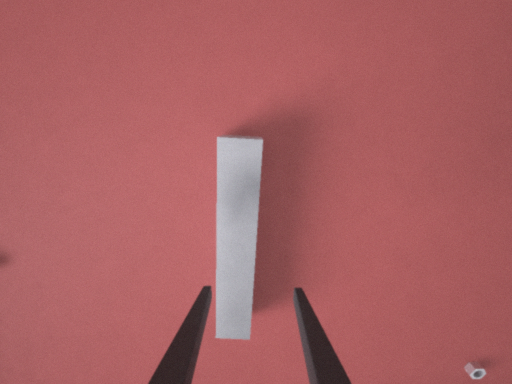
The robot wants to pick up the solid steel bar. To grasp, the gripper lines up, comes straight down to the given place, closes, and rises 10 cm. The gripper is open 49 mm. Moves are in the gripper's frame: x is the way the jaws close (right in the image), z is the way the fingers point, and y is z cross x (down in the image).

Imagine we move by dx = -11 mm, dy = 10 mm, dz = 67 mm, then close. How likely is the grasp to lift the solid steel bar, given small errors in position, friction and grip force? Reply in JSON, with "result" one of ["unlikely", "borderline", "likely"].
{"result": "likely"}
